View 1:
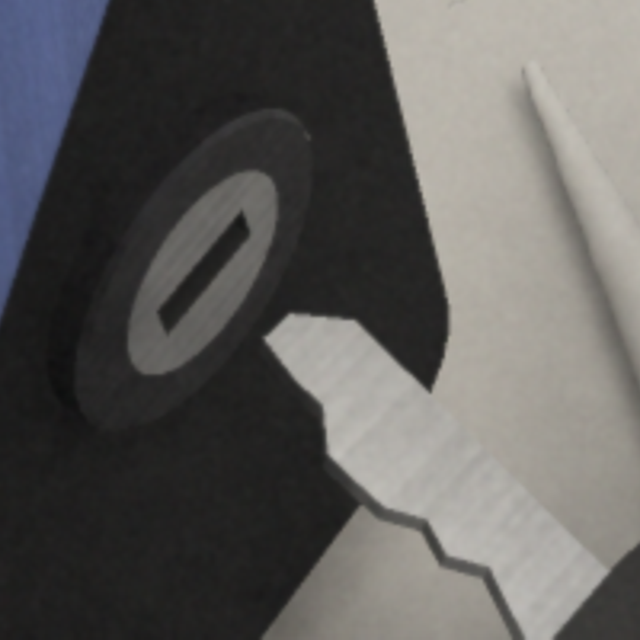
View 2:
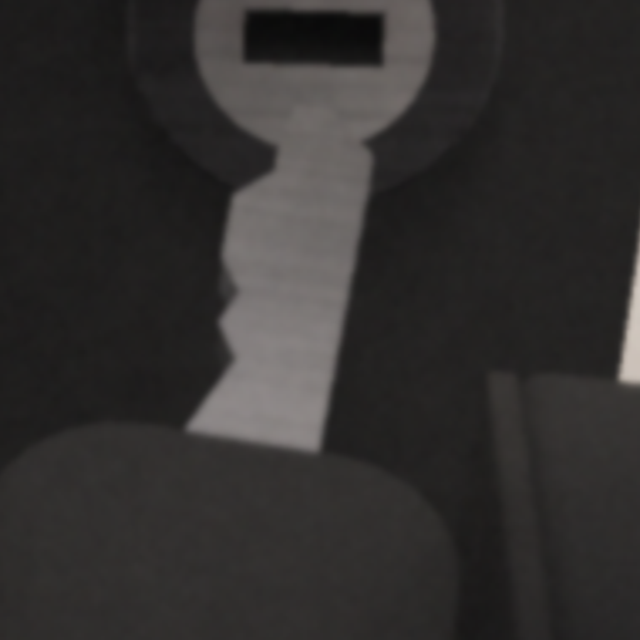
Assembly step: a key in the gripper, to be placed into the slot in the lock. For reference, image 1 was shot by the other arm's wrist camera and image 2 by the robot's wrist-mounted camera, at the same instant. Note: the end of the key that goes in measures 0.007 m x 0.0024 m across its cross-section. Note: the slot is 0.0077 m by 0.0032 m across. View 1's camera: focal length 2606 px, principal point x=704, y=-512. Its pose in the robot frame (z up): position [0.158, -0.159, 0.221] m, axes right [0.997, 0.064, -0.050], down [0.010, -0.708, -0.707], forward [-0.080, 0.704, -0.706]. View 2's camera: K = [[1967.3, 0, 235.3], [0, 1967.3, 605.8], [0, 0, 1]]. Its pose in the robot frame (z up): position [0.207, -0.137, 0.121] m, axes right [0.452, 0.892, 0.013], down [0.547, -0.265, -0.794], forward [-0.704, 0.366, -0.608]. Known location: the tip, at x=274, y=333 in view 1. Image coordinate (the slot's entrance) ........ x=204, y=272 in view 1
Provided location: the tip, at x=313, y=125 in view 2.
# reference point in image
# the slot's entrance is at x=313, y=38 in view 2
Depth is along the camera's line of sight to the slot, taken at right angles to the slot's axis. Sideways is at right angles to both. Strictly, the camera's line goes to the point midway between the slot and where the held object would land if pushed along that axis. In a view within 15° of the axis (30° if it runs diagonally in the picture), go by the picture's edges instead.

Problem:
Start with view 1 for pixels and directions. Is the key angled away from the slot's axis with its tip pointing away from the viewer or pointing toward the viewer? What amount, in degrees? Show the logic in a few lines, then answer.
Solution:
If it were straight, the key would be seen about 66° from end-on
It's seen about 81° from end-on
Its back end leans 81 - 66 = 15° away from the viewer, so its tip points toward the viewer
Final answer: 15° toward
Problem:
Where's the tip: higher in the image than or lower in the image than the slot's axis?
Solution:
lower
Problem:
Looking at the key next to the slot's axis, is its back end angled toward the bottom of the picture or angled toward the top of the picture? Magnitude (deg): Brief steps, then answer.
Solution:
Tip at x=274, y=333
20 mm back along its center line: x=520, y=579
If it were straight, that would be at x=550, y=508
The difference has a component of 77.4 px toward the bottom of the picture
At about 18.94 px/mm, that's 77.4 / 18.94 = 4.1 mm
Its back end leans asin(4.1 / 20) = 12° that way, so its tip points toward the top of the picture
Final answer: 12° down
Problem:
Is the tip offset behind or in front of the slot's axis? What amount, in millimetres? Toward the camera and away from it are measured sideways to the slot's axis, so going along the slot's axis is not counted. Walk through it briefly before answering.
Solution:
View 1: tip at x=274, y=333, slot at x=204, y=272
View 2: tip at x=313, y=125, slot at x=313, y=38
Let g be the gap along the axis, d the offset away from view 1's camera, and s the offset downward in view 1
s ≈ 0.8 mm
In view 1 it looks 5.5 mm out along the axis: 0.9 g + 0.44 d = 5.5
In view 2 it looks 4.5 mm out along the axis: 0.36 g + 0.89 d + 0.27 s = 4.5
Solving: g = 4.7 mm, d = 2.9 mm
Final answer: 2.9 mm behind
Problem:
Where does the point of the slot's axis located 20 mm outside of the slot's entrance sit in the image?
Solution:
x=476, y=444
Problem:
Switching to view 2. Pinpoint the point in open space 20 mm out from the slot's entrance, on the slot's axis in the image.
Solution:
x=308, y=201
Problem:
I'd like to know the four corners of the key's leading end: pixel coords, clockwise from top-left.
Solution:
x=295, y=104, x=334, y=110, x=330, y=146, x=291, y=140
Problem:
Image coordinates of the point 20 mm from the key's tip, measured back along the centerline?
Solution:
x=252, y=406
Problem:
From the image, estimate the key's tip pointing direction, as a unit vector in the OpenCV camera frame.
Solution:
[0.17, -0.81, 0.57]
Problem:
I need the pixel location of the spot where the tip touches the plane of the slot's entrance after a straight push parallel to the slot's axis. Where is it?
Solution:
x=314, y=90
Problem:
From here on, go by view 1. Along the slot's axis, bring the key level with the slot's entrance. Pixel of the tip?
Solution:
x=215, y=295
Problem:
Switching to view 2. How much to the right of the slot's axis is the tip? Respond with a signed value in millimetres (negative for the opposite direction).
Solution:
0.1
